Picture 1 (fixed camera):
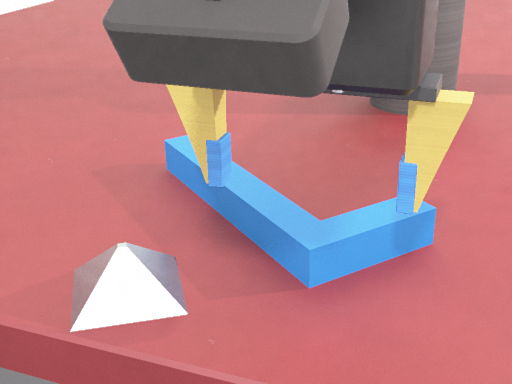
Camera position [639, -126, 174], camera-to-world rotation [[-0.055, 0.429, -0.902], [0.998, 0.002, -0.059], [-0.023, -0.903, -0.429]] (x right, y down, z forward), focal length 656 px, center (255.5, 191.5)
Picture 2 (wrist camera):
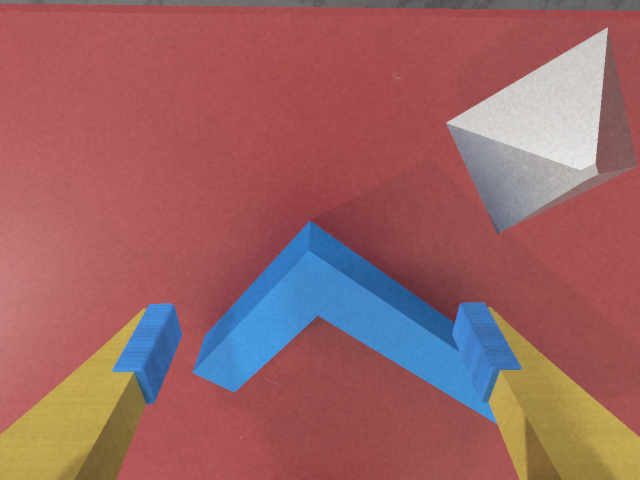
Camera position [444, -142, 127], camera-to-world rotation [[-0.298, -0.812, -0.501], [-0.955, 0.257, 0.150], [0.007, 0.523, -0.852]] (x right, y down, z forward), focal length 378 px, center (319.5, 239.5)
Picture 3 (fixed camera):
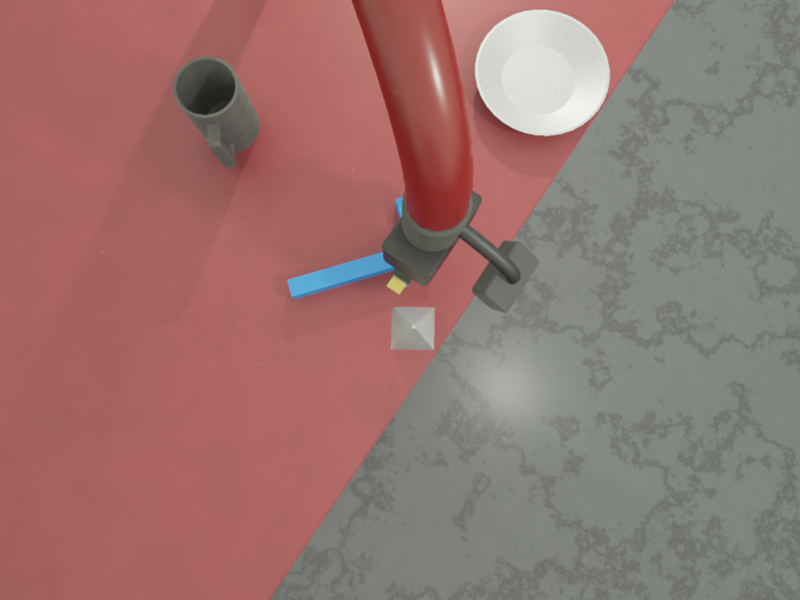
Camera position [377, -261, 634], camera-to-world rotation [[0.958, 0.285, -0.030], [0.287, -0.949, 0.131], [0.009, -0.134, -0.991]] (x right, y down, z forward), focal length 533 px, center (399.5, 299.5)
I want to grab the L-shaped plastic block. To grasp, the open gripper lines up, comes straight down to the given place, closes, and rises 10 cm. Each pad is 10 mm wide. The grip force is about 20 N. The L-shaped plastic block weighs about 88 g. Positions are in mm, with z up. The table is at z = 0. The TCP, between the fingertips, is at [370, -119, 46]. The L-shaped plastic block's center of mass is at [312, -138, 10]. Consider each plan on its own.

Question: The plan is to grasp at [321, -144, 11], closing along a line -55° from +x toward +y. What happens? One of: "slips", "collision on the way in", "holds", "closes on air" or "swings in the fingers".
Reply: holds

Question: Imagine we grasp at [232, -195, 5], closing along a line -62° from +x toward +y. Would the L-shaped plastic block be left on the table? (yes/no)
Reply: no

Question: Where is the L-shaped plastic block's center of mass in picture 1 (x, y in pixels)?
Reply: [272, 205]

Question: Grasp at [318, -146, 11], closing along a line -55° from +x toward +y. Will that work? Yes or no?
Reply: Yes

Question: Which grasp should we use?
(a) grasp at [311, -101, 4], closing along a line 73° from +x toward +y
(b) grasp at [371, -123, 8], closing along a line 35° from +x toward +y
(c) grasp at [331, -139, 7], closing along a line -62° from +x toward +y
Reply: (c)

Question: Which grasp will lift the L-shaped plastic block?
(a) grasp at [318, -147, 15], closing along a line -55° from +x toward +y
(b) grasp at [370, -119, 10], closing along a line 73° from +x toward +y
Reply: (a)

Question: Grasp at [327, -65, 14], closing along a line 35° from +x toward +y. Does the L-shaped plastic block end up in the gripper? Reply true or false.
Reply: true

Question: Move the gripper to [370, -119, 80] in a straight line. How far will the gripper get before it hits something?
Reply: All the way

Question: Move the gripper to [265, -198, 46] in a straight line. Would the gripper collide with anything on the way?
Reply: No.
